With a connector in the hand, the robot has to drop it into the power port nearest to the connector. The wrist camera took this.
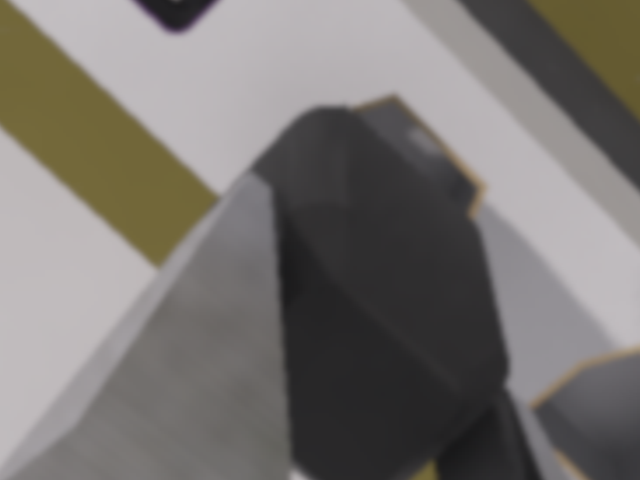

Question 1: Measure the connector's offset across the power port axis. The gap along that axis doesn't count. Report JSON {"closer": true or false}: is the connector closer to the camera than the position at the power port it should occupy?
{"closer": true}
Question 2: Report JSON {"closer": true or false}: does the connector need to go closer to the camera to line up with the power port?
{"closer": false}
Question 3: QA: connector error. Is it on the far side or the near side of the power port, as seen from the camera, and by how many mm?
Near side, 1.1 mm
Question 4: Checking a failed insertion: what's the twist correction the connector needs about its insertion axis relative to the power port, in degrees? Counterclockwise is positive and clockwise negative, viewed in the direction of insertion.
-4°
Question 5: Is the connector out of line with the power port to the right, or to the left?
left
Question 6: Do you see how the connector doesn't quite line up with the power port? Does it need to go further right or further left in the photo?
It needs to go further right.
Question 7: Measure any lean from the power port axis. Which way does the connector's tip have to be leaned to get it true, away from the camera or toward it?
Toward
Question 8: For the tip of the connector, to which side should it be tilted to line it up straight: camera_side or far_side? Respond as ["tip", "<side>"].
["tip", "camera_side"]
